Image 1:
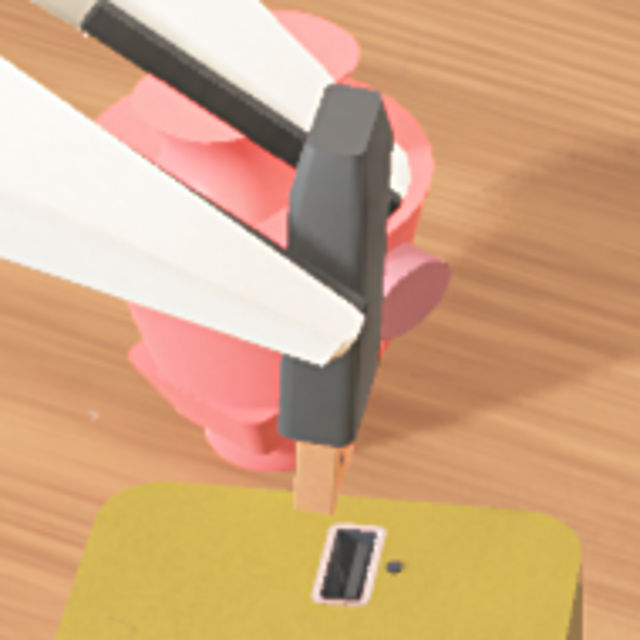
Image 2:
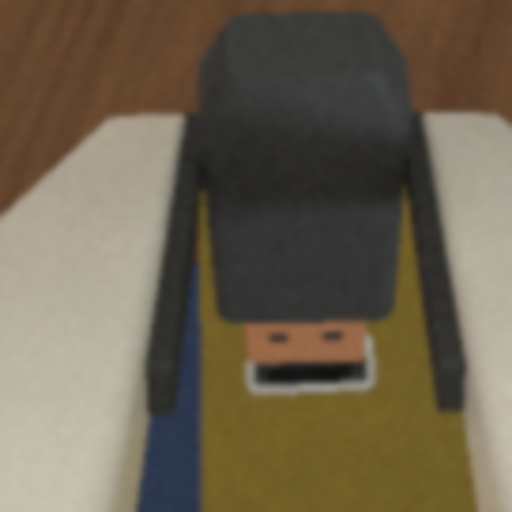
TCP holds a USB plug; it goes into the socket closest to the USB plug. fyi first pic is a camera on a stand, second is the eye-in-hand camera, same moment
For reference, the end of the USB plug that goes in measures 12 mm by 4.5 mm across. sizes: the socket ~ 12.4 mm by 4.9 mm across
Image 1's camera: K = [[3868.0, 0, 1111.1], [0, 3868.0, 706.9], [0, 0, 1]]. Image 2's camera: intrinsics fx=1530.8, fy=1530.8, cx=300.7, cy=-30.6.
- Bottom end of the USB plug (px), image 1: [323, 479]
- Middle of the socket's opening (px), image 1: [348, 564]
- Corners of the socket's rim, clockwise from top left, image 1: [336, 528], [378, 531], [361, 602], [318, 598]
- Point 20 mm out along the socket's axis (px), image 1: [340, 431]
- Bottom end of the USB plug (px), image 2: [305, 342]
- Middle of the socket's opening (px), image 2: [310, 362]
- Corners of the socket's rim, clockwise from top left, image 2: [253, 344], [364, 339], [367, 381], [254, 387]
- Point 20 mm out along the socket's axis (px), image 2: [310, 290]
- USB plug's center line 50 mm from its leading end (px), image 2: [303, 45]
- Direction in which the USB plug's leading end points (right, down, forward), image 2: [0.00, 0.65, 0.76]
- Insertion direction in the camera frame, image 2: [0.01, 0.57, 0.82]
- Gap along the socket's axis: 12.1 mm
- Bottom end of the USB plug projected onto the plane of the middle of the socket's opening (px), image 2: [305, 383]
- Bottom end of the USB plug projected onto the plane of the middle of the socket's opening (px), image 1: [329, 559]
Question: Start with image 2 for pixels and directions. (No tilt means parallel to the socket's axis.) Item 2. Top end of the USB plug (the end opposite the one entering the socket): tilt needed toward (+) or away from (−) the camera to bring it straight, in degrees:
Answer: 5.5°
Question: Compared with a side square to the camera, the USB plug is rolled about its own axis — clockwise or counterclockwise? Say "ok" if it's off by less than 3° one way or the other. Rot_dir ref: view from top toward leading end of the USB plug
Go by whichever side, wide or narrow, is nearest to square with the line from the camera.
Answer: ok
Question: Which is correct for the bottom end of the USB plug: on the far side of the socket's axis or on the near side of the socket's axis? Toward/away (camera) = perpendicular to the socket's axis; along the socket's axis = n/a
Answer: Near side
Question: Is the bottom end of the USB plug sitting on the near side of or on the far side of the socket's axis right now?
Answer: Near side
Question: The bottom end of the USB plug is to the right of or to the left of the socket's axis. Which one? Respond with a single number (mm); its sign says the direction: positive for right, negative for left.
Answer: -0.5
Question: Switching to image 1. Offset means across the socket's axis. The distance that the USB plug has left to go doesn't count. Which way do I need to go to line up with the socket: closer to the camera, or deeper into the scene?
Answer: Closer to the camera.
